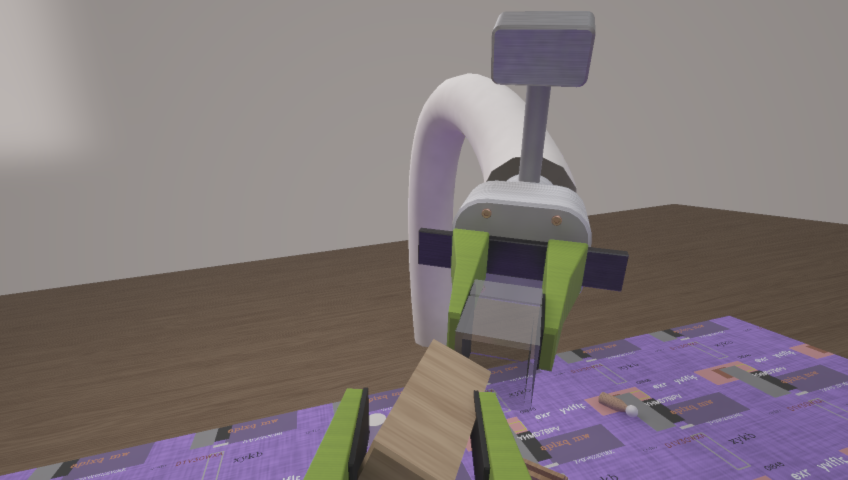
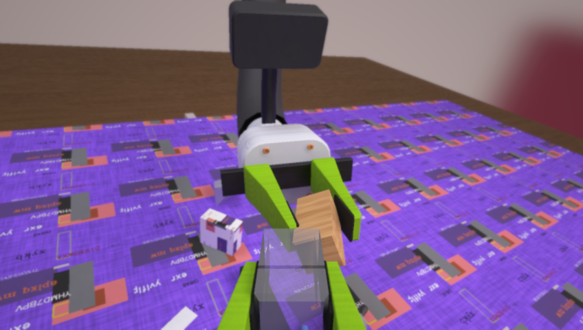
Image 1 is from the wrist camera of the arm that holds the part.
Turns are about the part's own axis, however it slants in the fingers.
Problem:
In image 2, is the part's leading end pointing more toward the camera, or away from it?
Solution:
Toward

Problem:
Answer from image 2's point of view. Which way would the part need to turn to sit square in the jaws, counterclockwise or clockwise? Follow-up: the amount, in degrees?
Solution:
21° clockwise
